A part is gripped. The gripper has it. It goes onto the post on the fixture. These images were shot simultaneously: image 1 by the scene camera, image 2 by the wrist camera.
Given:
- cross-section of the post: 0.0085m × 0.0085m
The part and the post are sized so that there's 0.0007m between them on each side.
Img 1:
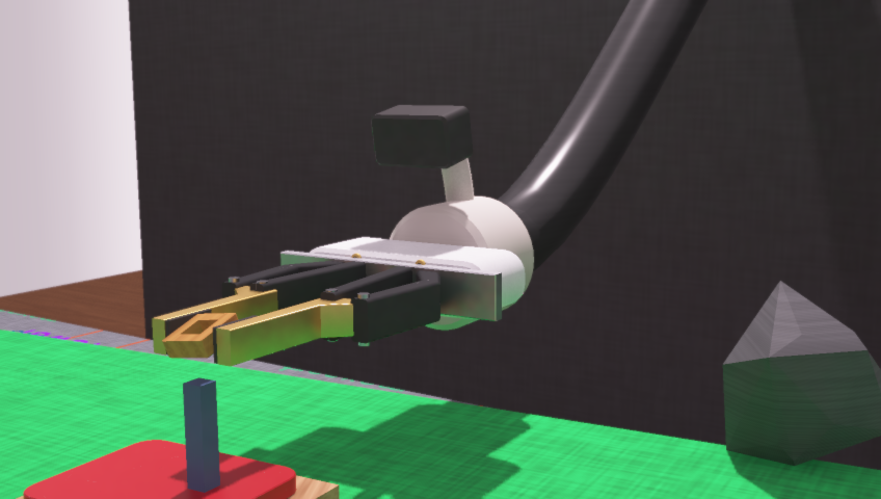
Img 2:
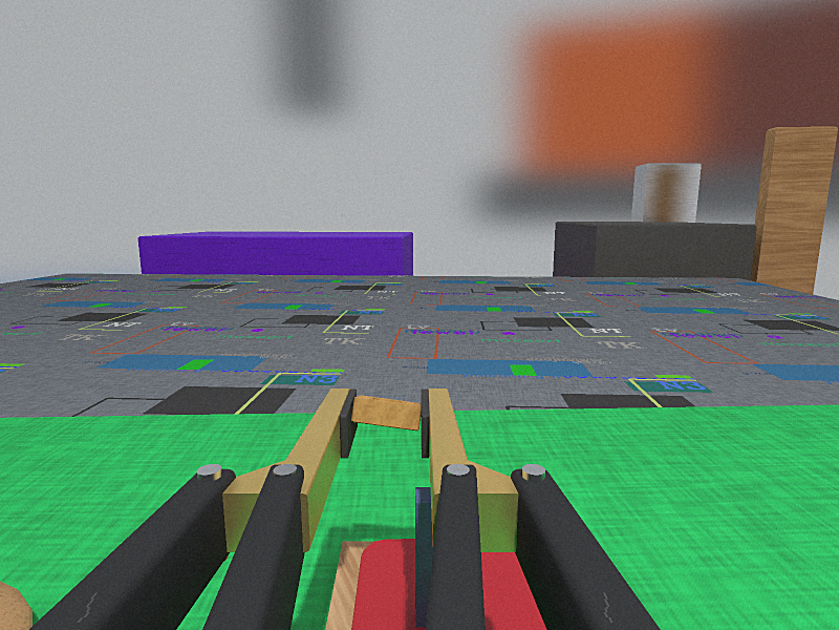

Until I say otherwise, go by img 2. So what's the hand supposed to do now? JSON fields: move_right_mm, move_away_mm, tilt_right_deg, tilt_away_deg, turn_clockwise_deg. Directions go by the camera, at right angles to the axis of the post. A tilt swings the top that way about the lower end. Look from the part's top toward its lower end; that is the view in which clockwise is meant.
{"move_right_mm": 12.8, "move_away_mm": -9.4, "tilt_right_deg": -8, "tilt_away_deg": -18, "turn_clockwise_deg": -2}

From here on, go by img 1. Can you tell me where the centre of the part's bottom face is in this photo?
(206, 344)

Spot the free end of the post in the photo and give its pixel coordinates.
(199, 381)

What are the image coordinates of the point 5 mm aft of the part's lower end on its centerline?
(201, 331)

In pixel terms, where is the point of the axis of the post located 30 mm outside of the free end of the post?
(195, 301)

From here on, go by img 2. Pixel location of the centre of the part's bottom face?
(386, 423)

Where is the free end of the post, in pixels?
(430, 494)

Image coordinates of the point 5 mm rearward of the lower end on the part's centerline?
(388, 406)

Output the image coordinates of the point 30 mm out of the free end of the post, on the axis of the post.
(430, 396)

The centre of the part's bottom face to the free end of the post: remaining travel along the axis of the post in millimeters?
18 mm

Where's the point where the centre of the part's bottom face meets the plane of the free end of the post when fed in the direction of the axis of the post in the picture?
(387, 478)

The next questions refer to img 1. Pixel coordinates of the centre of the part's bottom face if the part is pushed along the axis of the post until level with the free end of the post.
(208, 393)
